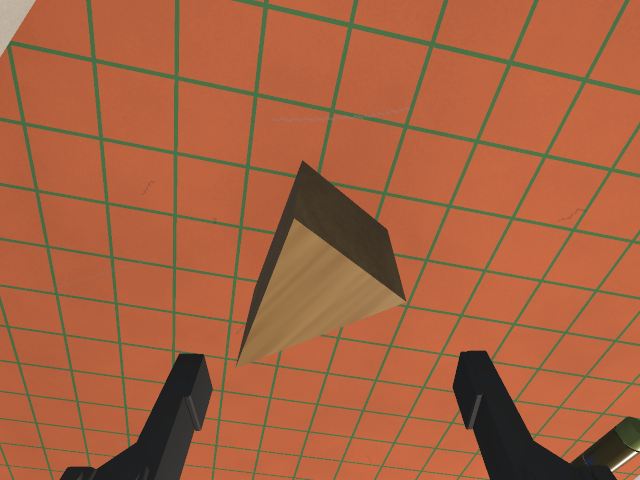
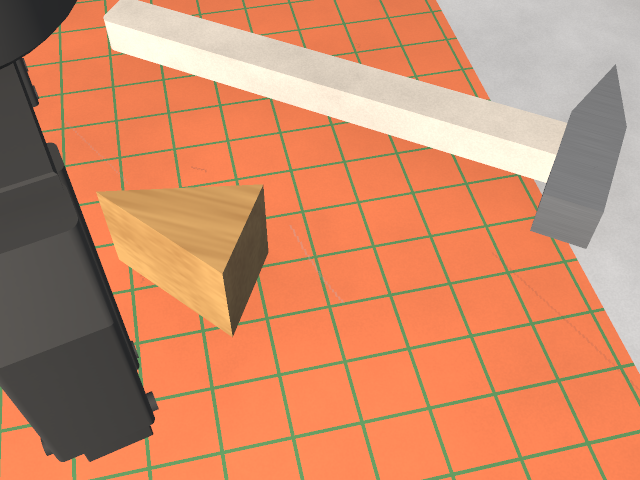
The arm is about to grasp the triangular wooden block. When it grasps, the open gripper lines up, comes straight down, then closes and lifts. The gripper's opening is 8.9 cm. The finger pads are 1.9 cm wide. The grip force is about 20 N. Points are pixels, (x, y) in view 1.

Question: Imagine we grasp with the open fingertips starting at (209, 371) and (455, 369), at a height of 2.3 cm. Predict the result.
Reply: The fingers miss it, and close on air.
